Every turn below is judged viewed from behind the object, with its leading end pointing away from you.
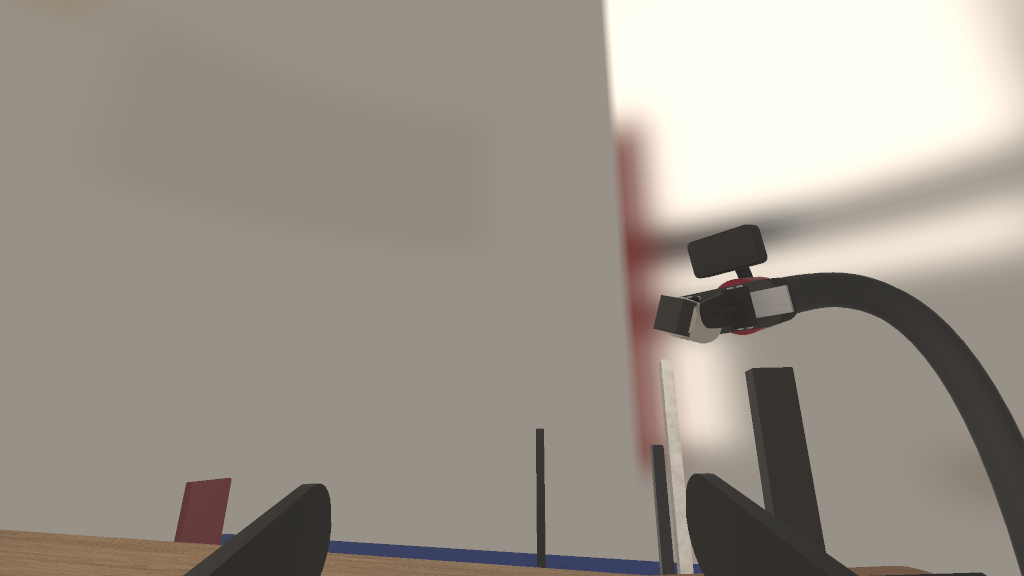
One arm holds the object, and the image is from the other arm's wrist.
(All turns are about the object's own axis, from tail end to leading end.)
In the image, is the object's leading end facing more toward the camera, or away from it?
Toward

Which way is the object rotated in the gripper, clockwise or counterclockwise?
Counterclockwise

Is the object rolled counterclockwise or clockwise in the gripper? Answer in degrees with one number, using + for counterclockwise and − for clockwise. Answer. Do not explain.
21
